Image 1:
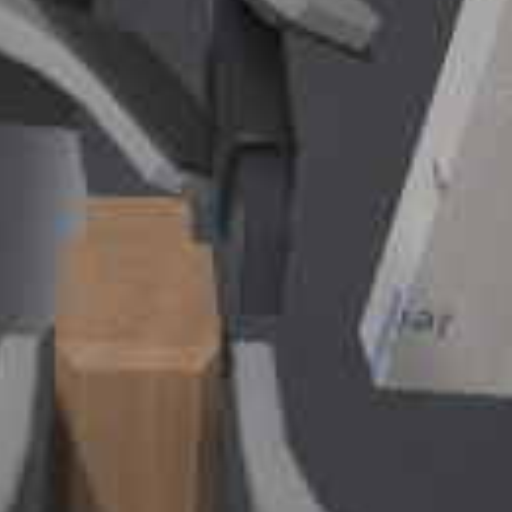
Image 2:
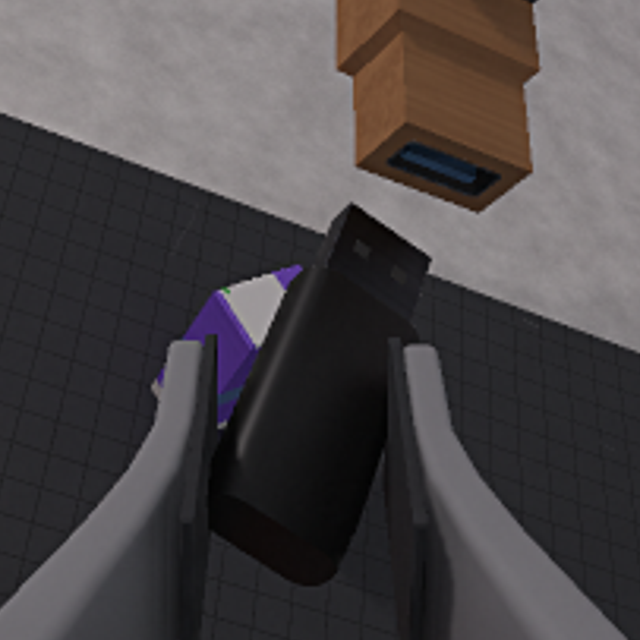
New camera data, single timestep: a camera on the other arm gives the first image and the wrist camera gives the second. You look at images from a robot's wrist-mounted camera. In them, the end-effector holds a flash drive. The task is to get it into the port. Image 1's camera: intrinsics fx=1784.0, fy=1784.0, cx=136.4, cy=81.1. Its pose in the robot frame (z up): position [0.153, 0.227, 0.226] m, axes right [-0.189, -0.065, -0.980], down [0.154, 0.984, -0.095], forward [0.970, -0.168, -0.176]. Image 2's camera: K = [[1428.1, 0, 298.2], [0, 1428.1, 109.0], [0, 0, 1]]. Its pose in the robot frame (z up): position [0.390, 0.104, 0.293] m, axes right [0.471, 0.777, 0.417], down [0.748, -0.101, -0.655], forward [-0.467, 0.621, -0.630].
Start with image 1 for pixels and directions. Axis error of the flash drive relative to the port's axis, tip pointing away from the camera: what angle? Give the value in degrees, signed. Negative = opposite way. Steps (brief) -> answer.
Tip at (262, 275)
30 mm back along its center line: (245, 86)
If it were straight, that would be at (245, 167)
The difference has a component of 86.5 px towards the camera
At about 8.18 px/mm, that's 86.5 / 8.18 = 10.6 mm
Its back end leans asin(10.6 / 30) = 21° that way, so its tip points away from the camera
Answer: 21
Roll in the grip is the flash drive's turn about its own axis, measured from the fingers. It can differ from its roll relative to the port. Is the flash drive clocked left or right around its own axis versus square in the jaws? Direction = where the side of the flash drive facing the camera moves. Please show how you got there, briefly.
Across its tip, its midline runs from (239, 274) to (284, 276)
Square in the fingers, that would run from (244, 266) to (280, 284)
So it's rolled about 31° left
Answer: left
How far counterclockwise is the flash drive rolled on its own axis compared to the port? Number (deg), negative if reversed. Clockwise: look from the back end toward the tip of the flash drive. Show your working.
Across its tip, its midline runs from (239, 274) to (284, 276)
Matched to the port, that would run from (239, 275) to (284, 275)
So it's rolled about 2° counterclockwise
Answer: 2
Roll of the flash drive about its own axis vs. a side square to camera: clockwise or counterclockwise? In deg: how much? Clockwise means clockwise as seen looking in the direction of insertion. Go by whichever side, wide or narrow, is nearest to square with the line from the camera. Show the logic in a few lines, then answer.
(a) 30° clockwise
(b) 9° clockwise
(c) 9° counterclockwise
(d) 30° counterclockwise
Across its tip, its midline runs from (239, 274) to (284, 276)
Square to the camera, that would run from (239, 277) to (284, 273)
So it's rolled about 9° counterclockwise
Answer: c
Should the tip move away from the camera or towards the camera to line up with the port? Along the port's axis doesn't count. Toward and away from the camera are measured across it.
towards
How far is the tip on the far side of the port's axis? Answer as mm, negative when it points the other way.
1.6
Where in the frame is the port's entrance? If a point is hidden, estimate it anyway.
(135, 279)
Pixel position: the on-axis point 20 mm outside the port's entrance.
(135, 202)
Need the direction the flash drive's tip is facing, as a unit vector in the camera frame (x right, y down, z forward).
[0.01, 0.63, -0.78]
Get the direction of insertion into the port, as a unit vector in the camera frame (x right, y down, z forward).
[0.00, 0.32, -0.95]
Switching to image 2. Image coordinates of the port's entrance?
(443, 169)
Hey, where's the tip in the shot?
(382, 238)
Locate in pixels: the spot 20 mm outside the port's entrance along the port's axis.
(453, 325)
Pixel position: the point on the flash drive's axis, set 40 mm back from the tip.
(276, 514)
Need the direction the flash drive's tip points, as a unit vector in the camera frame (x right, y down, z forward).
[0.30, -0.61, 0.73]
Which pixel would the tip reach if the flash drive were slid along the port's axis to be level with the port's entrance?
(382, 222)
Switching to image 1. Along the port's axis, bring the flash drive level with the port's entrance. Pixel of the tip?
(263, 285)
